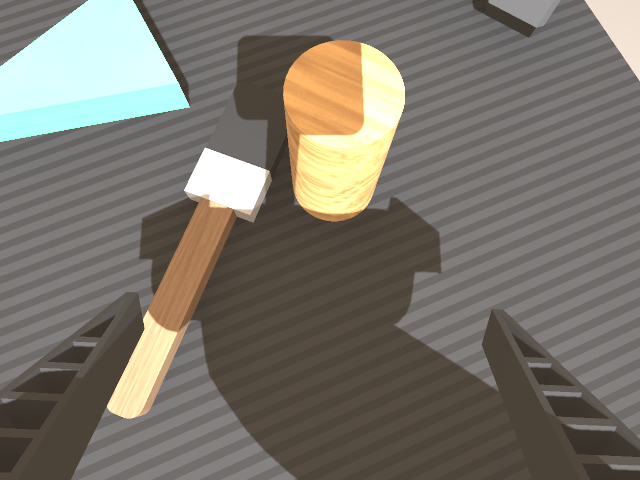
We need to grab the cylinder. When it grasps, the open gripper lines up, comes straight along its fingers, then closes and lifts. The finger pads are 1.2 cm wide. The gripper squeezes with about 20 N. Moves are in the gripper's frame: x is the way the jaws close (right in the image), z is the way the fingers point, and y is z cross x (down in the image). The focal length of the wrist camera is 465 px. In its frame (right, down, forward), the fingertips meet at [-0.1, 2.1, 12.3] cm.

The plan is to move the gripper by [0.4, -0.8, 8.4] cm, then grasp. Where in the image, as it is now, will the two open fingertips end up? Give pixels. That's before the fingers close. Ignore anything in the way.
[219, 168] and [441, 179]

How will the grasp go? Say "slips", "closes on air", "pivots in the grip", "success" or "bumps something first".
slips
